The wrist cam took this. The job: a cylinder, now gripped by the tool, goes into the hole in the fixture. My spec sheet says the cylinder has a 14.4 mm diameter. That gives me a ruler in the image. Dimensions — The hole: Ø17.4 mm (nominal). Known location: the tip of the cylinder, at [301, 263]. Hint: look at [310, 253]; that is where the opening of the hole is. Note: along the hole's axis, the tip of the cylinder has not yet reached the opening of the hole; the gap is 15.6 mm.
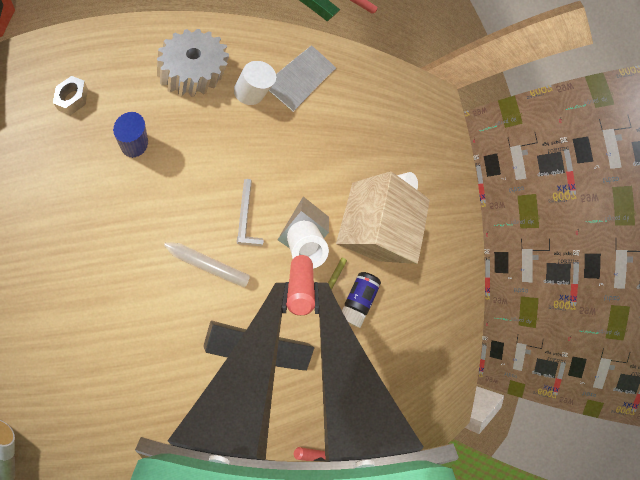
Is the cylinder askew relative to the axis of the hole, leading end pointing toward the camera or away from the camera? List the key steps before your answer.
Leading end at [301, 263]
30 mm back along its center line: [301, 287]
If it were straight, that would be at [310, 288]
The difference has a component of 3.8 px toward the camera
At about 1.46 px/mm, that's 3.8 / 1.46 = 2.6 mm
Its back end leans asin(2.6 / 30) = 5° that way, so its leading end points away from the camera
=> away
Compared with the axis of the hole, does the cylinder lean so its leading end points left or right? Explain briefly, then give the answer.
Leading end at [301, 263]
30 mm back along its center line: [301, 287]
If it were straight, that would be at [310, 288]
The difference has a component of 8.2 px left
At about 1.79 px/mm, that's 8.2 / 1.79 = 4.6 mm
Its back end leans asin(4.6 / 30) = 9° that way, so its leading end points right
=> right
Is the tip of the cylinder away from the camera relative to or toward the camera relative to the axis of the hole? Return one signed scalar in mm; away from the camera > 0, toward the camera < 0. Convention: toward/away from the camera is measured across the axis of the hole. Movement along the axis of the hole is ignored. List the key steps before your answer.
Leading end at [301, 263], hole at [310, 253]
Gap along the axis ≈ 15.6 mm
Pushed straight in, it lands at [298, 252]
Its miss has a component of 4.6 px toward the camera
Scale that way ≈ 1.24 px/mm
Offset = 4.6 / 1.24 = 3.7 mm
=> -3.7
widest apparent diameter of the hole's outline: 24 px
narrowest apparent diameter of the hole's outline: 21 px
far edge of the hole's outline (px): [314, 262]
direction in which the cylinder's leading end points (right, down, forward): [-0.01, -0.39, 0.92]
